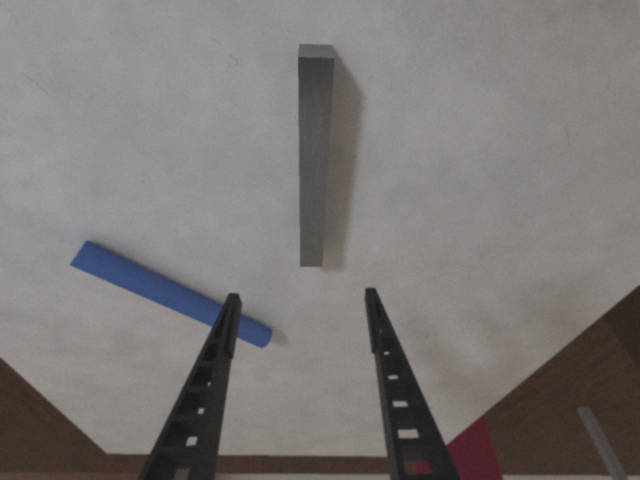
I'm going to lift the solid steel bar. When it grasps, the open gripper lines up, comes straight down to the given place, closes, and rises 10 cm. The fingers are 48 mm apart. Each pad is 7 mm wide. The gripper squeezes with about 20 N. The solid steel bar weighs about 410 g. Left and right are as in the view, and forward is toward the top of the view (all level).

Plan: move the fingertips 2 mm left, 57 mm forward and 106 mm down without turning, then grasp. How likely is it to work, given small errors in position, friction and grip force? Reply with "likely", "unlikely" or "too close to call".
too close to call
